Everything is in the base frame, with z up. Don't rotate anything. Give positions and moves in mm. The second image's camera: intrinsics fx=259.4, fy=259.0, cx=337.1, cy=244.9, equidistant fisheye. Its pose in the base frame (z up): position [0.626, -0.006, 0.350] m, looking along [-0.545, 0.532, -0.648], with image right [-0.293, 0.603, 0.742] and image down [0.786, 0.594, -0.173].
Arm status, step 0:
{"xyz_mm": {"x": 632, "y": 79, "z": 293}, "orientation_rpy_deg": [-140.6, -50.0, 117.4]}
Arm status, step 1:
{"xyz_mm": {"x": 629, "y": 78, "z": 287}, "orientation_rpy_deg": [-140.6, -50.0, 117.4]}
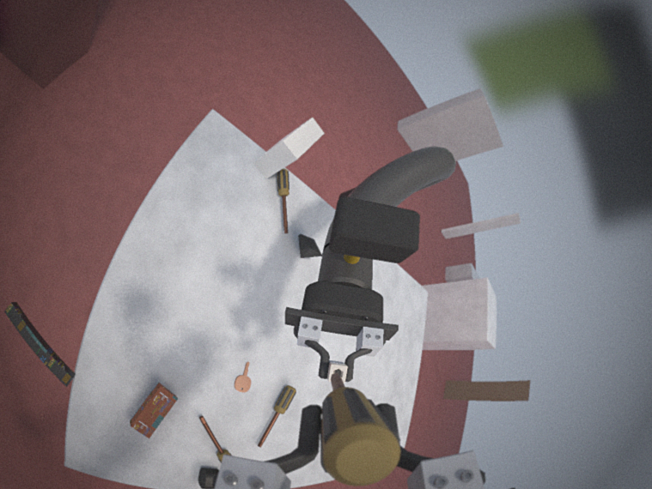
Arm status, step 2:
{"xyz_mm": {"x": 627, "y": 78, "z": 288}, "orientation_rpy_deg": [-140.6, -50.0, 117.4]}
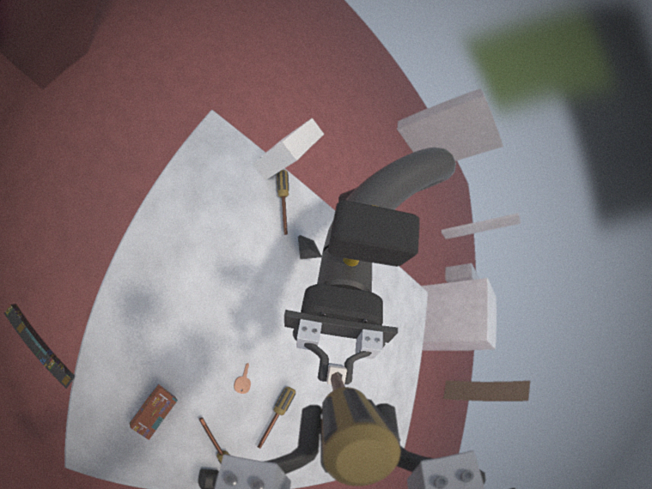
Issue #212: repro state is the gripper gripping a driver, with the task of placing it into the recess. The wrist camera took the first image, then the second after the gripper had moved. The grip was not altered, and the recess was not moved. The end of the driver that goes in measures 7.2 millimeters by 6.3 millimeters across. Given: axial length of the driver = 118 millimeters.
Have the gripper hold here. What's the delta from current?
{"x": 0, "y": 0, "z": 0}
